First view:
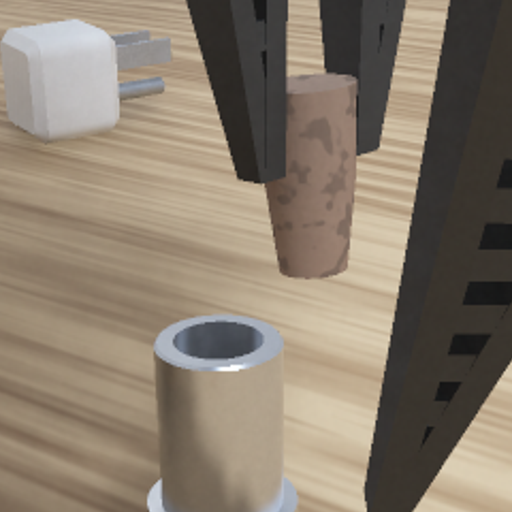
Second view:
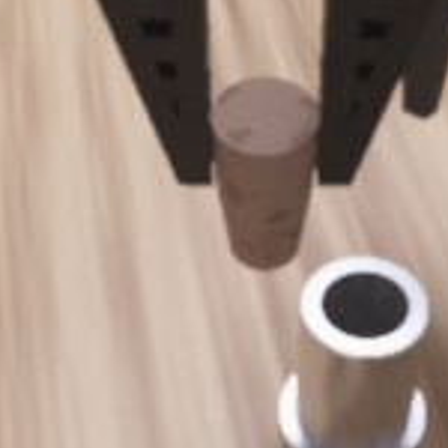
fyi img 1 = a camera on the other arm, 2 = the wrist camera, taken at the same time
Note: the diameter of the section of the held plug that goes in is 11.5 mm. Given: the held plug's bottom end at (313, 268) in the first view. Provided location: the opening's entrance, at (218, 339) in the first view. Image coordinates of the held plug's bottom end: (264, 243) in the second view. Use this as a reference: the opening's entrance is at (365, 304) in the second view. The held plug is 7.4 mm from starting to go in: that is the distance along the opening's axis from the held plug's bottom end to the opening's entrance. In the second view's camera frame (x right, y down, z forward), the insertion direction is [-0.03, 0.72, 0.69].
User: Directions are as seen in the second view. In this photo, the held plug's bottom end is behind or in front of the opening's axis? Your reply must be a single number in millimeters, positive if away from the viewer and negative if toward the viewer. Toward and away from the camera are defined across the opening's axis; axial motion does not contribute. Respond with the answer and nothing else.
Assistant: 3
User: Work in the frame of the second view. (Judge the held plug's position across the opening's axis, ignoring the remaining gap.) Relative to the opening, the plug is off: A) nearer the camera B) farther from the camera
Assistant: B
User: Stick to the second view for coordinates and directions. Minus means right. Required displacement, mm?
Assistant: -13 mm
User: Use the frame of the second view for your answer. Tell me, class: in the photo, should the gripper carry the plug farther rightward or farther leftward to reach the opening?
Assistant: It should carry it farther rightward.
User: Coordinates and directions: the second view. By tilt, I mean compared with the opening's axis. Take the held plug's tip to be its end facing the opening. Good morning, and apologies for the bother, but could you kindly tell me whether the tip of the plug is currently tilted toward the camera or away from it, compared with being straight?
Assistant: Away
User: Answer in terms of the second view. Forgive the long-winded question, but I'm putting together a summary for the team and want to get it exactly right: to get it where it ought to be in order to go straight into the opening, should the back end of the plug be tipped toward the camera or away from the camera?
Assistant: Away
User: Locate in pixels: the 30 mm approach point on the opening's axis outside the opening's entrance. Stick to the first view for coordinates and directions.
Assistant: (212, 106)
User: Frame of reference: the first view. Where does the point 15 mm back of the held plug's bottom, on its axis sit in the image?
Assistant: (308, 151)
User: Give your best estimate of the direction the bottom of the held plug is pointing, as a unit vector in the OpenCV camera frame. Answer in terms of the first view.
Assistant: [0.09, 0.88, 0.47]
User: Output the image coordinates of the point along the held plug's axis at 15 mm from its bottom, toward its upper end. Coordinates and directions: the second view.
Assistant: (264, 163)
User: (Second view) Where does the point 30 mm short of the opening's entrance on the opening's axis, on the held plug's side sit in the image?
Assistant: (384, 130)
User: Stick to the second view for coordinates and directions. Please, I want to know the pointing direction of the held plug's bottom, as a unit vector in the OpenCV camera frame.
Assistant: [-0.03, 0.66, 0.75]
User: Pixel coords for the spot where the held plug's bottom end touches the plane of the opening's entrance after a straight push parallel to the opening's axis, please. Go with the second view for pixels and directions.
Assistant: (264, 281)
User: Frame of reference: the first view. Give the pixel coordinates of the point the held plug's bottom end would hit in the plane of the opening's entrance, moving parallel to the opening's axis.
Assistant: (312, 320)
